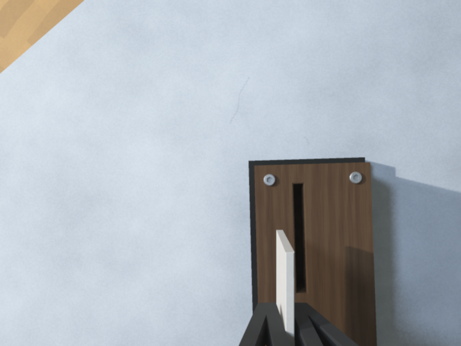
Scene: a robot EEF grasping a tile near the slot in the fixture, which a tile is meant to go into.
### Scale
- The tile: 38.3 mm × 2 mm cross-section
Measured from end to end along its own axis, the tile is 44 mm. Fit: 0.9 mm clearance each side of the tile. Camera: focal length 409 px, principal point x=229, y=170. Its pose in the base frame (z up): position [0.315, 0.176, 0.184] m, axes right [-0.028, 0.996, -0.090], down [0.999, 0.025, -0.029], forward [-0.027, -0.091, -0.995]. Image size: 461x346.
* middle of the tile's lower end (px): x=279, y=288
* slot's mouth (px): x=300, y=238
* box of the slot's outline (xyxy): [293, 183, 306, 293]
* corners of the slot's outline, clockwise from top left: x=293, y=183, x=303, y=183, x=306, y=293, x=296, y=293
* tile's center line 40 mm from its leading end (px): x=288, y=332
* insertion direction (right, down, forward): [0.09, 0.03, 1.00]
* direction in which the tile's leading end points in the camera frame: [0.07, 0.03, 1.00]
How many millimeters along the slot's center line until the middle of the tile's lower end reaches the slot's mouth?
Hard to tell from nearly end-on: roughly 9 to 25 mm. A side view would settle it.
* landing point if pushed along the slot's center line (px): x=278, y=276
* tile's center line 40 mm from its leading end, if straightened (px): x=284, y=332
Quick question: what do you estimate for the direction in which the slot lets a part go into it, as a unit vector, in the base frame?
[0.00, 0.00, -1.00]
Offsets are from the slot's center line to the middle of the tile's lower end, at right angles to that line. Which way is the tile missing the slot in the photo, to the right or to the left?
It's missing it to the left.
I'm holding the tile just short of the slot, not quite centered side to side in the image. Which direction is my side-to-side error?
Leftward.
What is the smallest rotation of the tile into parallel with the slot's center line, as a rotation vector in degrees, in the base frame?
[1, 0, 0]
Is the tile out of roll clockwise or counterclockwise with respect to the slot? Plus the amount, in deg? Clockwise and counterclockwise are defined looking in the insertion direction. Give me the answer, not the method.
clockwise, 2°
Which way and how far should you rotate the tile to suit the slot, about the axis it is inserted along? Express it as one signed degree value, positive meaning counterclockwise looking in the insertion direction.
+2°
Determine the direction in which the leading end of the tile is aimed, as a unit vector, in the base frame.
[0.00, -0.02, -1.00]
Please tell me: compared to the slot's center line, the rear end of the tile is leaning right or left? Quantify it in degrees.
right, 1°
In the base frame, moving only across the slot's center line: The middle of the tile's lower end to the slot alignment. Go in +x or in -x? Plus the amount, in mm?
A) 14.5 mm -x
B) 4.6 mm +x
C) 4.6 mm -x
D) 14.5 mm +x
A
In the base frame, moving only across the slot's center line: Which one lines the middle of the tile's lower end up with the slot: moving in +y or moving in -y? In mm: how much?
+y, 7.7 mm
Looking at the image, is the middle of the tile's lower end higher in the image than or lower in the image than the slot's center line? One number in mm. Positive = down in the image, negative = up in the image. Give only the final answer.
+14.3
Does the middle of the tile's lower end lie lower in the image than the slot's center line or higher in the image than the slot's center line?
lower
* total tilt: 1°
